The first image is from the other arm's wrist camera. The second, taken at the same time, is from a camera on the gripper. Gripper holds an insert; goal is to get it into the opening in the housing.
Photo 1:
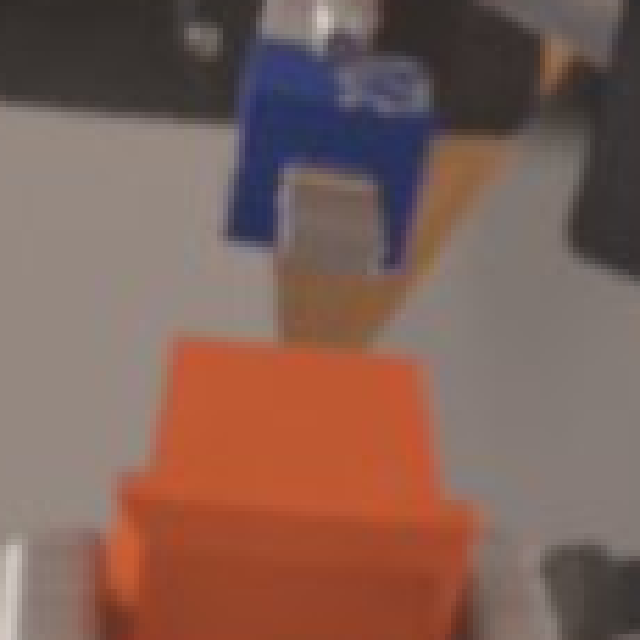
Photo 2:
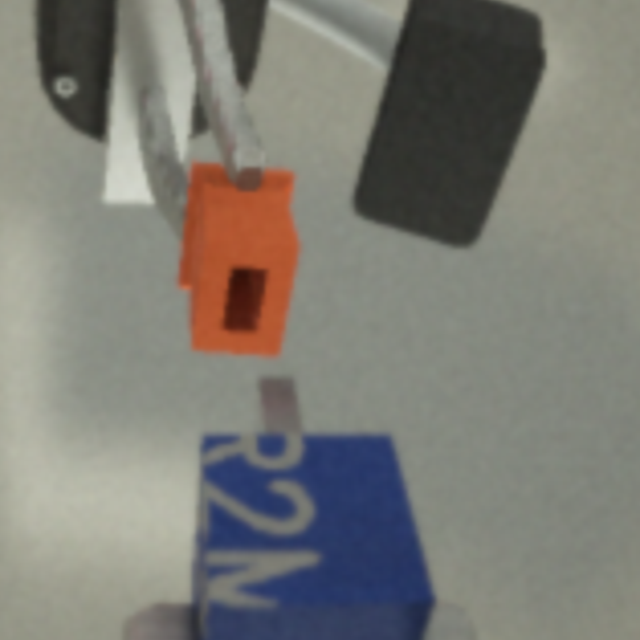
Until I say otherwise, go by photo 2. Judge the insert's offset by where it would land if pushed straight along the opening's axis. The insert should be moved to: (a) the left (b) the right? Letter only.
a
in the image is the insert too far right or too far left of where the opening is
too far right
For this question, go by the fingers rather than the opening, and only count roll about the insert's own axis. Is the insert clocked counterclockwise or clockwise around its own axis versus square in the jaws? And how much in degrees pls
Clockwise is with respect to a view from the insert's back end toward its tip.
0°
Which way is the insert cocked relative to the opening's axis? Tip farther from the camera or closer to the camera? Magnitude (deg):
0°
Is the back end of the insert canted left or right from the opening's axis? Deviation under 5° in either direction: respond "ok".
ok
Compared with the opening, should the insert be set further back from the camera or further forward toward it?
Further back
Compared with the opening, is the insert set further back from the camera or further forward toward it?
Further forward
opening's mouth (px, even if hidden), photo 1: (284, 419)
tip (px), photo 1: (332, 250)
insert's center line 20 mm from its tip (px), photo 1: (326, 169)
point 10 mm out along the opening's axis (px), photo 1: (286, 352)
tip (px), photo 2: (271, 408)
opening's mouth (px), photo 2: (244, 300)
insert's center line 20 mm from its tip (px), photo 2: (289, 538)
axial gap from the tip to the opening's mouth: 29.4 mm
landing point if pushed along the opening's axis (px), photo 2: (251, 274)
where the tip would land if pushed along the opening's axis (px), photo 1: (342, 420)
